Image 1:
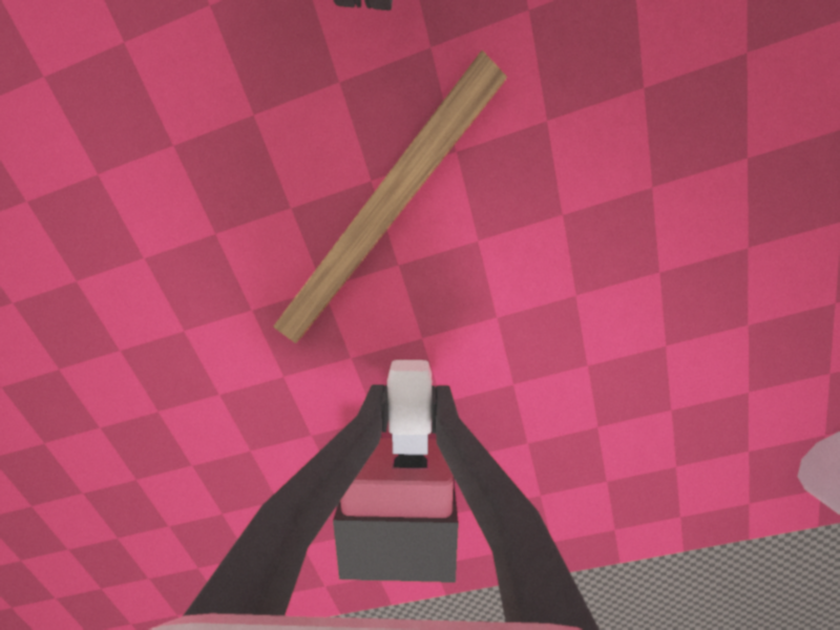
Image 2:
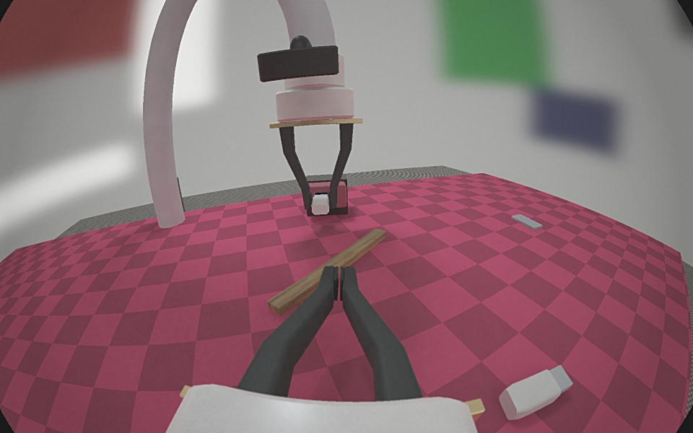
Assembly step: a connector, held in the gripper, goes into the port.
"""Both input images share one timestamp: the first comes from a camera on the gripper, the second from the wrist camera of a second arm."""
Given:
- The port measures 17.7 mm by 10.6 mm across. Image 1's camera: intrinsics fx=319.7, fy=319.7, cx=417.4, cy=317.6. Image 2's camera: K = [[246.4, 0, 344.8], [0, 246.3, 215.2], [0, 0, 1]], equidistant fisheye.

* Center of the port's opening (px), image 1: (410, 460)
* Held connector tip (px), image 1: (410, 447)
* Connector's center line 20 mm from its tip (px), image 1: (410, 413)
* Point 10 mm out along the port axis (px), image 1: (410, 444)
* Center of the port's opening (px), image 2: (321, 196)
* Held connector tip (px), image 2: (321, 198)
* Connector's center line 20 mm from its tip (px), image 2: (320, 202)
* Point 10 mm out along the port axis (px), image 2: (321, 198)
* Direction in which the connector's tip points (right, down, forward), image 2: [-0.07, -0.36, 0.93]
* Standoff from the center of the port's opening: 8.1 mm
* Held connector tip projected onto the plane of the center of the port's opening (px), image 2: (321, 196)
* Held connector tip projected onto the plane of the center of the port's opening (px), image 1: (410, 460)
